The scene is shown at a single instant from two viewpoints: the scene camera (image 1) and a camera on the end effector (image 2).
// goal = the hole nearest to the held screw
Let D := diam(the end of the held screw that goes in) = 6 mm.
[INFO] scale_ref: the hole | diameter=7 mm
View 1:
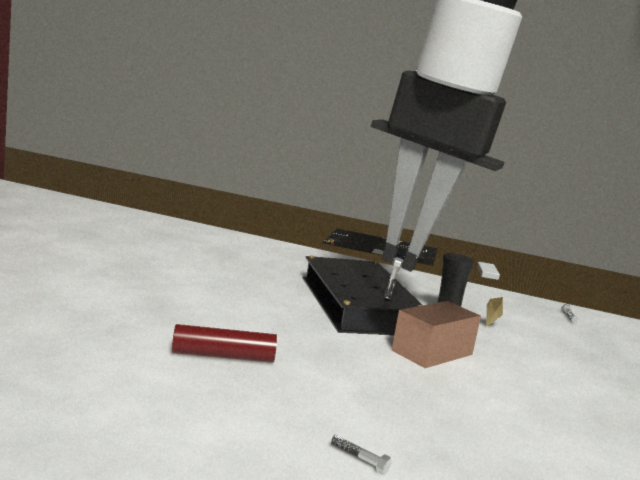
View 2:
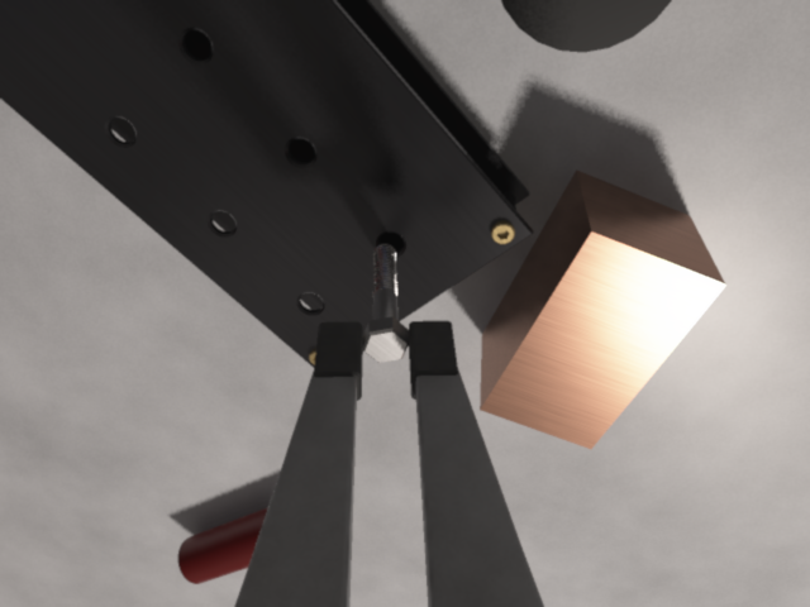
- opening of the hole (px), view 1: (388, 300)
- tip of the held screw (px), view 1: (387, 297)
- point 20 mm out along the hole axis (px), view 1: (392, 278)
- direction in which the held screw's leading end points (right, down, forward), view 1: [-0.25, 0.91, 0.33]
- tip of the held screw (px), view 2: (384, 253)
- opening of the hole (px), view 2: (391, 244)
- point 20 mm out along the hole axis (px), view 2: (380, 286)
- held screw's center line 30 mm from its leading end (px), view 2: (385, 327)
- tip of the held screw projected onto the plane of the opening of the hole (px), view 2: (386, 247)
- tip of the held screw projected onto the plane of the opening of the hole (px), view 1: (386, 300)

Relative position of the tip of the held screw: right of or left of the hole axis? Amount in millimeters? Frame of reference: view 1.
left, 2 mm

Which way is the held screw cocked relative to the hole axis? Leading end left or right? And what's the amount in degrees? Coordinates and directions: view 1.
left, 7°

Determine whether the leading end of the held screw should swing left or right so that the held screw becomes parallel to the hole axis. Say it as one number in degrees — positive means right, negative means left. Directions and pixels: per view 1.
+7

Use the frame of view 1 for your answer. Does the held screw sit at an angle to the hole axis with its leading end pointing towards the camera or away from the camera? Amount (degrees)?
away, 6°

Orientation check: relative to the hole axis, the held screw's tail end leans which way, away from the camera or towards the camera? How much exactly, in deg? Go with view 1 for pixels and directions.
towards, 6°
